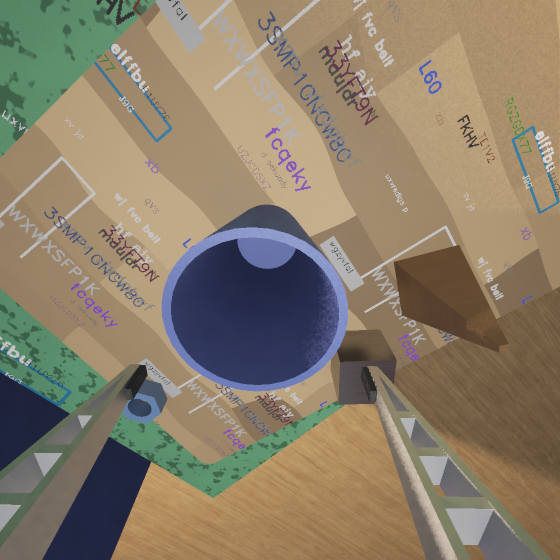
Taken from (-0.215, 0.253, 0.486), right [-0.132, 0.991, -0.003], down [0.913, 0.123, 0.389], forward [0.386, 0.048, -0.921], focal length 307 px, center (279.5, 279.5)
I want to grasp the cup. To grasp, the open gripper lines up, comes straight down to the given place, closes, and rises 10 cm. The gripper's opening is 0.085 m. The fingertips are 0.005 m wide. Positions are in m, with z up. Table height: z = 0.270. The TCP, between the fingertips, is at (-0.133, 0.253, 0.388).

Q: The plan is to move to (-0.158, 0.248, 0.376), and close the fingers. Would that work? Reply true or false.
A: true

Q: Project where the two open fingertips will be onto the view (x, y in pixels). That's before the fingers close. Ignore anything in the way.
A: (143, 299) and (355, 301)

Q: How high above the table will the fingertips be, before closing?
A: 0.106 m

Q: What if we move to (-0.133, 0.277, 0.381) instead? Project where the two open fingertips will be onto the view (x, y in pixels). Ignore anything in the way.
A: (211, 364) and (411, 366)

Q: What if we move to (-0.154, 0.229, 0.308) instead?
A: (158, 251) and (298, 253)

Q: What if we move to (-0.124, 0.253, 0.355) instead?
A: (174, 341) and (341, 342)

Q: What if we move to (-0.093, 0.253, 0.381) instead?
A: (155, 428) and (337, 430)

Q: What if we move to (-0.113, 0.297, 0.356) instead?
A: (256, 369) and (418, 370)

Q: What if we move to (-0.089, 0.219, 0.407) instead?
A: (42, 483) and (260, 485)
